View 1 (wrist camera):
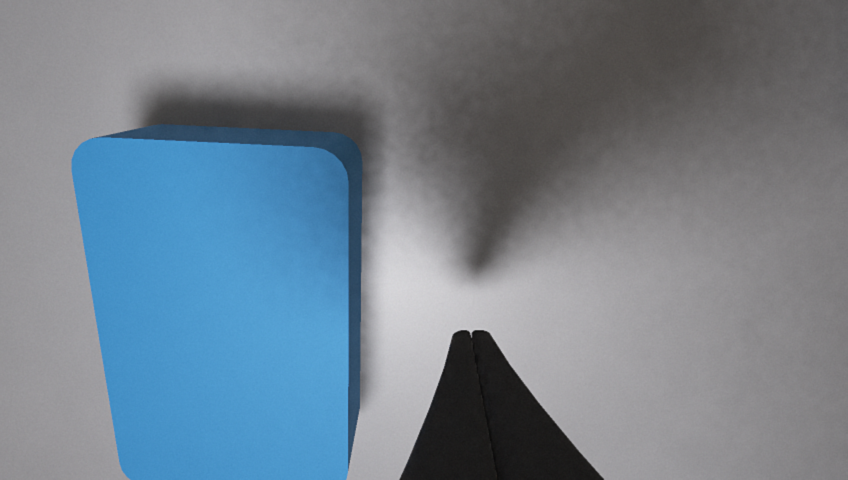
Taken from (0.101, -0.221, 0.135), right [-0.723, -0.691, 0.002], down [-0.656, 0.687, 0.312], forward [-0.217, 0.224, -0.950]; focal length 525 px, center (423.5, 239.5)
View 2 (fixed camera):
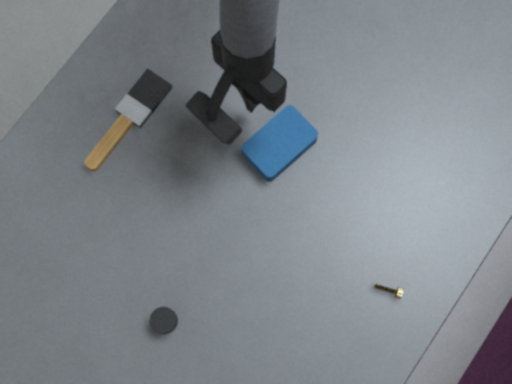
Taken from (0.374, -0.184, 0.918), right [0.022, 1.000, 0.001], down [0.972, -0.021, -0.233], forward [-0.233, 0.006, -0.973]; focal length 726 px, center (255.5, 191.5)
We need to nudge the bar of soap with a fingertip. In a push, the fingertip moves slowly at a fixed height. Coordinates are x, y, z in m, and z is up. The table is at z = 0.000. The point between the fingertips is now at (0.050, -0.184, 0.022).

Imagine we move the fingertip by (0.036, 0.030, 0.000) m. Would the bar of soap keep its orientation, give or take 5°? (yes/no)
yes

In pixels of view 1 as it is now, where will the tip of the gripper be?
(277, 326)

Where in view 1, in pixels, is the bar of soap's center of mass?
(242, 311)
